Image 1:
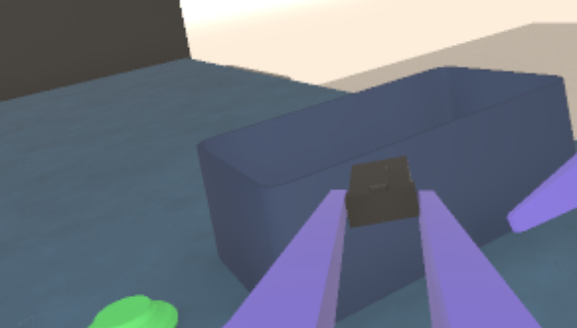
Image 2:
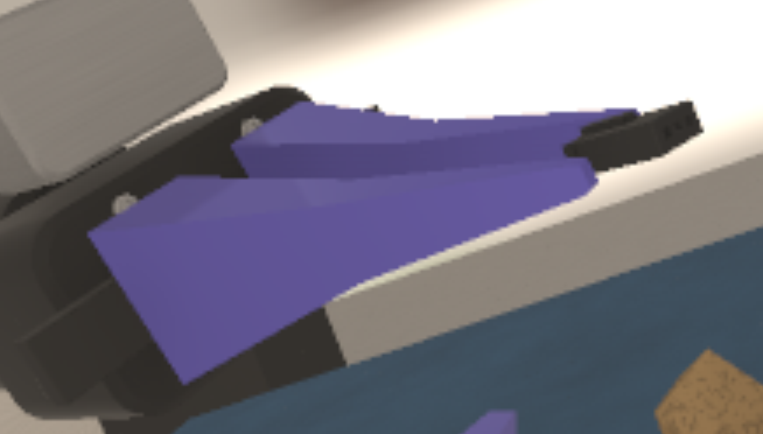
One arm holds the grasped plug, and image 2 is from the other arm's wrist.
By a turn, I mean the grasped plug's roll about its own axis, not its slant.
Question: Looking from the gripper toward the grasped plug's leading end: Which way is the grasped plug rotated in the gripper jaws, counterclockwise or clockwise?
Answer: Counterclockwise
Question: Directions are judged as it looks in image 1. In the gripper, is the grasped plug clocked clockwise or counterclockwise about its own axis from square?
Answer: Counterclockwise
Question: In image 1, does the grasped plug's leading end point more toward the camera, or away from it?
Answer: Away
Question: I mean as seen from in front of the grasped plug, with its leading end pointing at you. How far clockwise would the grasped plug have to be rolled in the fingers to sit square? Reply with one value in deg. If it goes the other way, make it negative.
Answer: -10.7
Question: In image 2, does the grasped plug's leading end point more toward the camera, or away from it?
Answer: Toward
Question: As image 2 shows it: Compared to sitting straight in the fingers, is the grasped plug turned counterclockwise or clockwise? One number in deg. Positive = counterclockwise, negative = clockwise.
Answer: -10.7
